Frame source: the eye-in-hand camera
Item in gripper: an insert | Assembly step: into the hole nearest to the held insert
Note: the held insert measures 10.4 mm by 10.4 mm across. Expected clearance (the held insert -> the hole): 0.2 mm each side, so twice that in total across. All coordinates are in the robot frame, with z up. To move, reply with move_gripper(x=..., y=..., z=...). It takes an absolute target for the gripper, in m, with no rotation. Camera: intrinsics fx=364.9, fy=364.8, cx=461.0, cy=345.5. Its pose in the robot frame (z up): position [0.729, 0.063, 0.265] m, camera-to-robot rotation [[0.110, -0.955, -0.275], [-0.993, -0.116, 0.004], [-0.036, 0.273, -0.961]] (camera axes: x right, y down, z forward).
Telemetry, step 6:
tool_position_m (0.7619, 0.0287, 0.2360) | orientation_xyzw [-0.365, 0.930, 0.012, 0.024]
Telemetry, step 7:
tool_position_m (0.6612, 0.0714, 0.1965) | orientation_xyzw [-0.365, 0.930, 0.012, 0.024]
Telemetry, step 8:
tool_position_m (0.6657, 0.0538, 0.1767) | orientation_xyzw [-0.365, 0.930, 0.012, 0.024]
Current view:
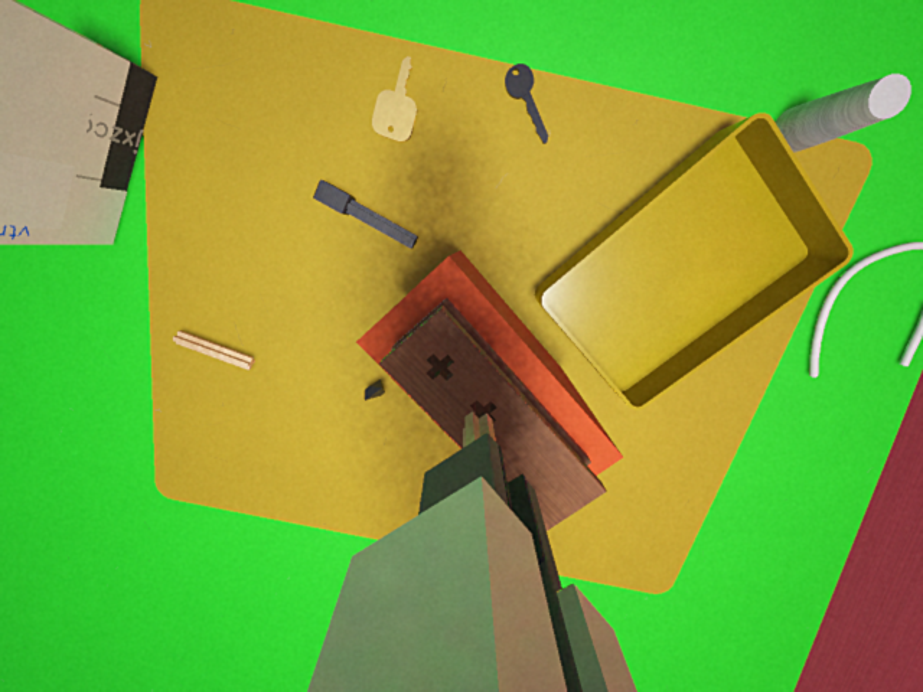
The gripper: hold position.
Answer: move_gripper(x=0.6657, y=0.0538, z=0.1767)
